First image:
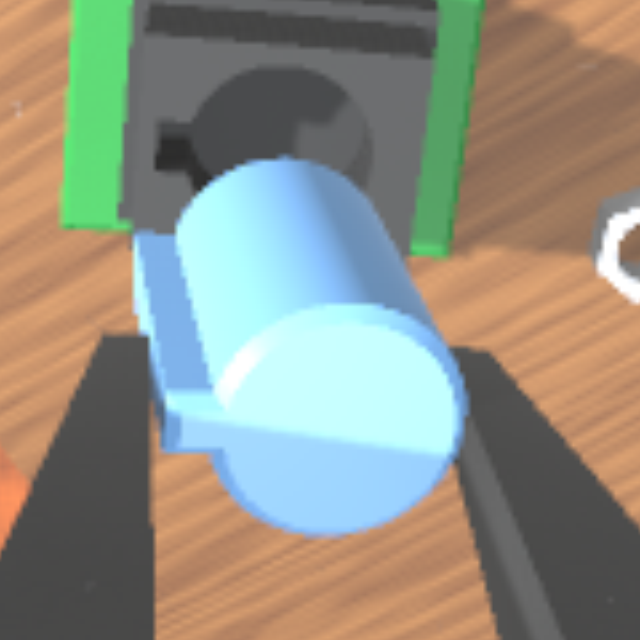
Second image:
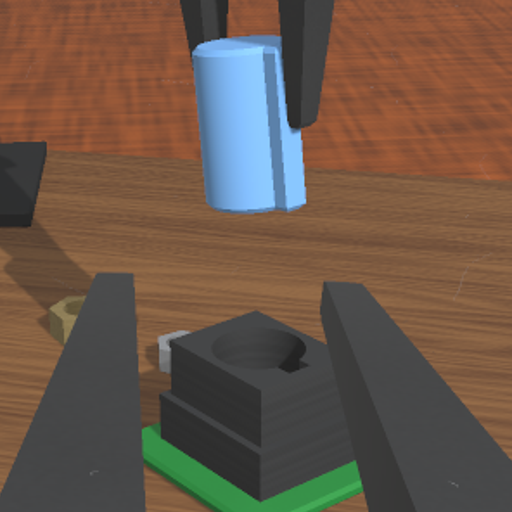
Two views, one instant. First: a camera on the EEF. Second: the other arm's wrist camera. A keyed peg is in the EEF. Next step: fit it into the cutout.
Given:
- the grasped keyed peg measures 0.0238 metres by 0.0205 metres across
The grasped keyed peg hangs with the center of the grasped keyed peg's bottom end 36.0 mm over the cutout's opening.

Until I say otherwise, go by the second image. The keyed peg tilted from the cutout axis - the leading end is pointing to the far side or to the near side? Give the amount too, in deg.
Near side, 5°

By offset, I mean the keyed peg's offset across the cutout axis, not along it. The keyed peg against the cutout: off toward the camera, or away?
toward the camera

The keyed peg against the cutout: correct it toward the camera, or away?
away

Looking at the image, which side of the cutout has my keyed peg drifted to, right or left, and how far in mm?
Left, 0.9 mm

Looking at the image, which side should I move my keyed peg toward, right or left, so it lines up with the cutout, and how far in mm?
Right, 0.9 mm

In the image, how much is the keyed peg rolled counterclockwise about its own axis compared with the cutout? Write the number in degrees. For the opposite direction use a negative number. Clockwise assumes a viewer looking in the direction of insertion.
+1
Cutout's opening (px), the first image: (279, 155)
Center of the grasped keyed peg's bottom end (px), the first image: (276, 256)
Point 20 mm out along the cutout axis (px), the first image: (285, 220)
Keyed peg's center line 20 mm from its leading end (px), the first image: (311, 349)
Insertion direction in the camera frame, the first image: [0.01, -0.42, 0.91]
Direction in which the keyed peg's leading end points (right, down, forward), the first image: [-0.11, -0.42, 0.90]
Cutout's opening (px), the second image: (258, 347)
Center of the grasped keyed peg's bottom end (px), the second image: (254, 202)
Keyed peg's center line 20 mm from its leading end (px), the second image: (246, 110)
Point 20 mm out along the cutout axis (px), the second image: (258, 266)
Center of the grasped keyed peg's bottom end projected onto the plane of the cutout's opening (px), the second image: (254, 353)
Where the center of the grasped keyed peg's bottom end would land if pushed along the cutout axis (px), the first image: (267, 134)
